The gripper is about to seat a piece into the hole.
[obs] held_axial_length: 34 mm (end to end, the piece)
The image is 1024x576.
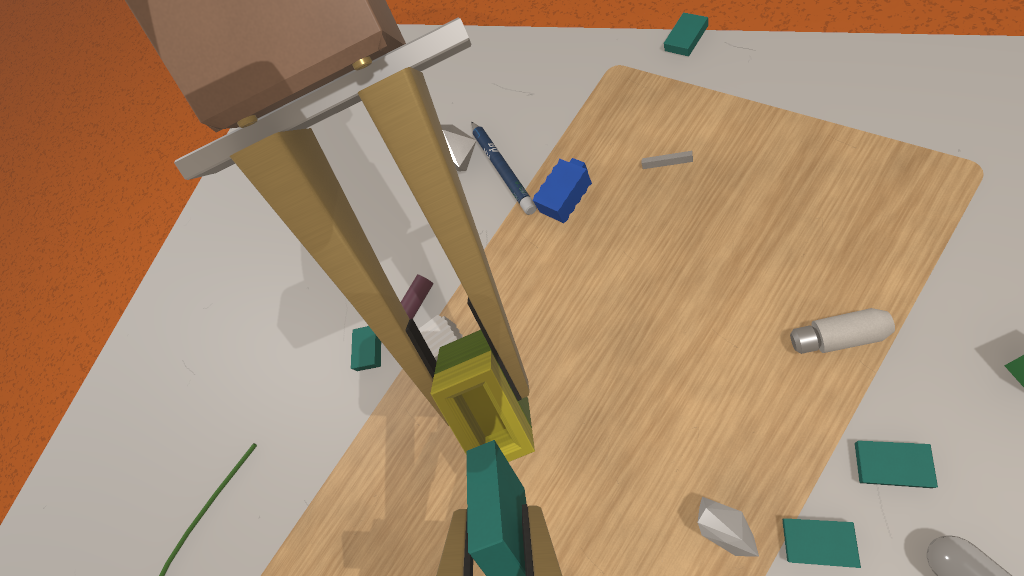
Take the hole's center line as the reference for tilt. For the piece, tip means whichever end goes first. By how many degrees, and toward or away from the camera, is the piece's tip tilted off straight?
7 degrees, toward the camera.
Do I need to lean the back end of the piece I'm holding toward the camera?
Yes.
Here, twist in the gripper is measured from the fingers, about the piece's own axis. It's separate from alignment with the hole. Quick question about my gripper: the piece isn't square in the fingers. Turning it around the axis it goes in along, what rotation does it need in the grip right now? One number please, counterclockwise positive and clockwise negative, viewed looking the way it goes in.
-23°
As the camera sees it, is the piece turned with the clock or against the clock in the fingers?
against
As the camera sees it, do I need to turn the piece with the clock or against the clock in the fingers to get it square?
with
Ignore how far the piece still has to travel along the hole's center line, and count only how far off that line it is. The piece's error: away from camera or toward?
Away from the camera.
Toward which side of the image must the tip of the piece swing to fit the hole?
Right
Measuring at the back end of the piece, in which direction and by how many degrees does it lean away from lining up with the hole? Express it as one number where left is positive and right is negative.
-3°
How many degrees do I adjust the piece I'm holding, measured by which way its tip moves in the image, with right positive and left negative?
3°
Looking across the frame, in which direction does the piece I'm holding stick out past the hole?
To the right.
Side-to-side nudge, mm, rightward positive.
-3.7 mm
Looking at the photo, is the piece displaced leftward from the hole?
No
